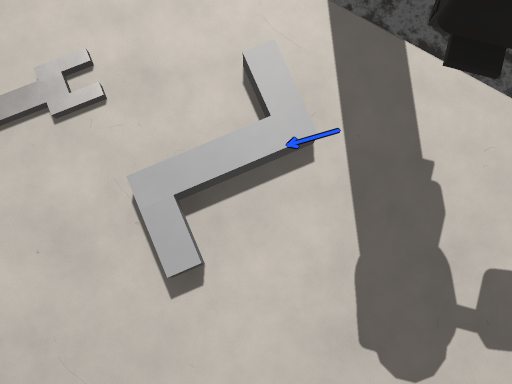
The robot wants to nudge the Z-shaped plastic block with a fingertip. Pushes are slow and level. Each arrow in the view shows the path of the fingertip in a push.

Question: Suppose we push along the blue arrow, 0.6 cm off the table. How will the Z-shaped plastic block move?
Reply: It slides along with almost no turn.
